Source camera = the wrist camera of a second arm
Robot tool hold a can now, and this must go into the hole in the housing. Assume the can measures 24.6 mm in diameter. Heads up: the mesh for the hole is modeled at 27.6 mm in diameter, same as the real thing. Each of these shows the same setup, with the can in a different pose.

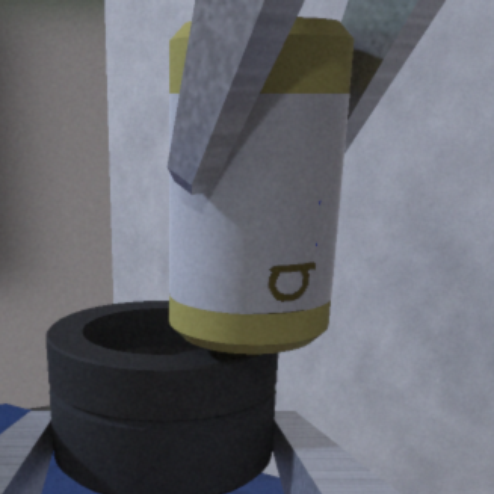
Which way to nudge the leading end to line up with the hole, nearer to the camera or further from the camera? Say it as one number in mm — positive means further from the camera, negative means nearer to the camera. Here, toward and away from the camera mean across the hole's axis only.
11
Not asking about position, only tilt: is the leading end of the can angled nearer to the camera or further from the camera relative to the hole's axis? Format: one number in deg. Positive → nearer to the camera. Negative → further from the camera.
0
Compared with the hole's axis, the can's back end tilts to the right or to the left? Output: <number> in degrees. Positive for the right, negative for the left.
0
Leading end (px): (247, 333)
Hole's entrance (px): (162, 329)

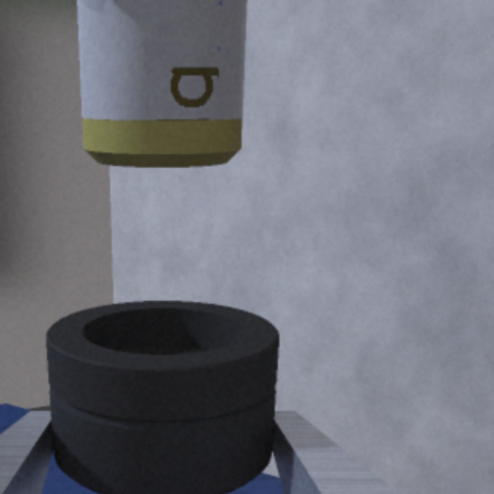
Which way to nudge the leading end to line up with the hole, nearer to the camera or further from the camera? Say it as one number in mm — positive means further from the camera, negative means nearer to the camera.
0
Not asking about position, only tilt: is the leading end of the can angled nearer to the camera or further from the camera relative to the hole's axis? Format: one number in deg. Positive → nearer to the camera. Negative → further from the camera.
0
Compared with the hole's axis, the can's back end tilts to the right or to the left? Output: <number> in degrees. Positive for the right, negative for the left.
0
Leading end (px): (162, 161)
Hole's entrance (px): (162, 329)

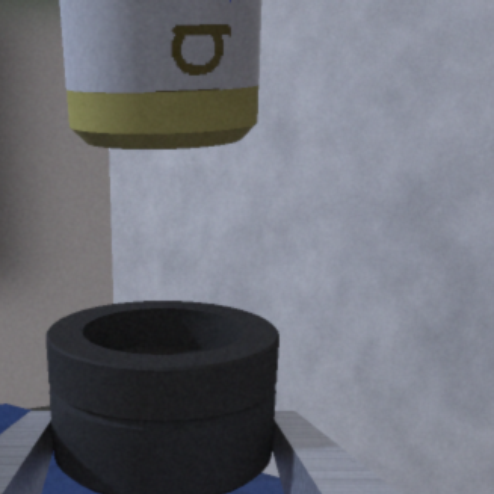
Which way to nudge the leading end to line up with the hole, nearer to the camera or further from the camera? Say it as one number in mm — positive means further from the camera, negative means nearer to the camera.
19
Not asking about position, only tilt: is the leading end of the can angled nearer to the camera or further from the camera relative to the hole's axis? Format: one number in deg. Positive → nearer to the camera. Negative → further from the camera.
-3
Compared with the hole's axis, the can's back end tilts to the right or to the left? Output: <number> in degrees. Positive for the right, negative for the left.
-1
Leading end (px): (163, 139)
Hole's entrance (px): (162, 329)

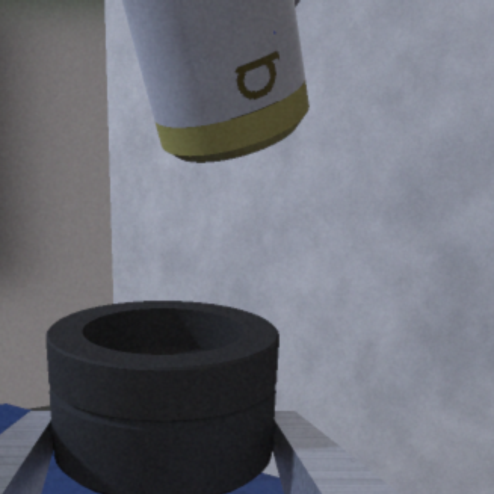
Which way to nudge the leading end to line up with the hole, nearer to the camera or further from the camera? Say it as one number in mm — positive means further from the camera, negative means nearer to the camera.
-8
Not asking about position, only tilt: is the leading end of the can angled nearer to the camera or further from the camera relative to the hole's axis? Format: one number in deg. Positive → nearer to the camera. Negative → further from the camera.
-14
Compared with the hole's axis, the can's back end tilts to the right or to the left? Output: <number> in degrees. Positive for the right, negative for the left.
-15
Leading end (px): (236, 136)
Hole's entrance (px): (162, 329)

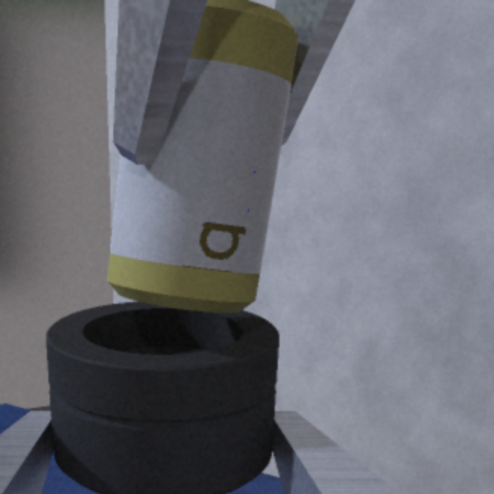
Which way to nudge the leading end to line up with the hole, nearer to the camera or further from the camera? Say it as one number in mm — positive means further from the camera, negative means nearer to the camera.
3
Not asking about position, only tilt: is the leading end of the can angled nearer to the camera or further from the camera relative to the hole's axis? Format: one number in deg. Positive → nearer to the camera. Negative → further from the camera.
8
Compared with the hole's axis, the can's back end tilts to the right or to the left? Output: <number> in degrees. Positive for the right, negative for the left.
7
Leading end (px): (179, 301)
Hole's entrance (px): (162, 329)

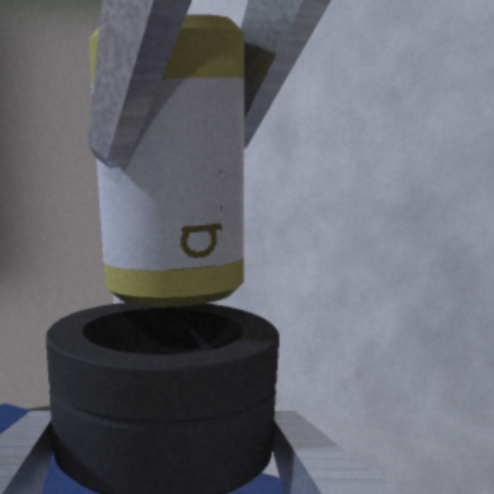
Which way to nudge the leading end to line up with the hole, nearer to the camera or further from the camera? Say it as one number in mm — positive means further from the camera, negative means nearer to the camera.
-8
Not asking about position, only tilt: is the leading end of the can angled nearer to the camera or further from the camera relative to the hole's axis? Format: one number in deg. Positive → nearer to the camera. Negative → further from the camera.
2
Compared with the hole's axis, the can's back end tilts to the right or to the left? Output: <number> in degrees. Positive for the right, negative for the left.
-2
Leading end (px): (174, 293)
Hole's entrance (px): (162, 329)

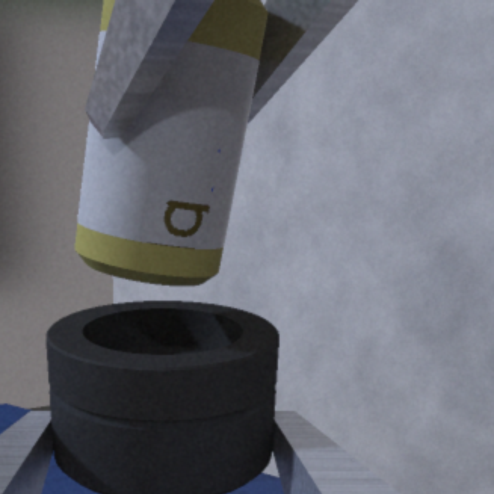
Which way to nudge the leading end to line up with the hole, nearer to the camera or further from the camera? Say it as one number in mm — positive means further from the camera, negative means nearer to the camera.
-2
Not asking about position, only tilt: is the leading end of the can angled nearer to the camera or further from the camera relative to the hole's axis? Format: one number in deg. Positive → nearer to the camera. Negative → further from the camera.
2
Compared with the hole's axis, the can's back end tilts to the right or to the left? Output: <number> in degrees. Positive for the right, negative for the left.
9
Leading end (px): (145, 270)
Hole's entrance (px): (162, 329)

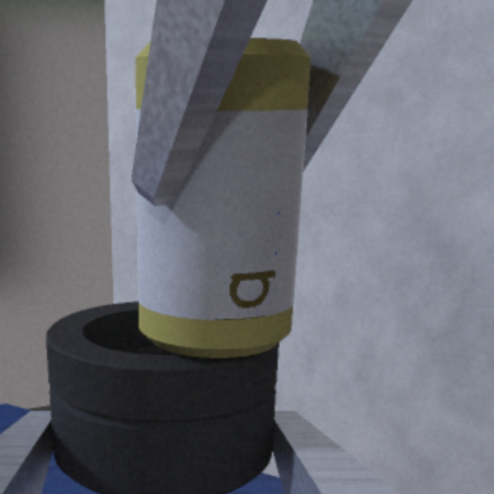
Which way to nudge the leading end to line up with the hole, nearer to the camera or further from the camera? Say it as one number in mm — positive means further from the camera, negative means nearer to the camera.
7
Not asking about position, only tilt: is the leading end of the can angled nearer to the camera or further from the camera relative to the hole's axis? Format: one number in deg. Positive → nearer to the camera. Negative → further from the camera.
0
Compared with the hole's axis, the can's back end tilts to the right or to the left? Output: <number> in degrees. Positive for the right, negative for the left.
0
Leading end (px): (214, 337)
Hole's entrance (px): (162, 329)
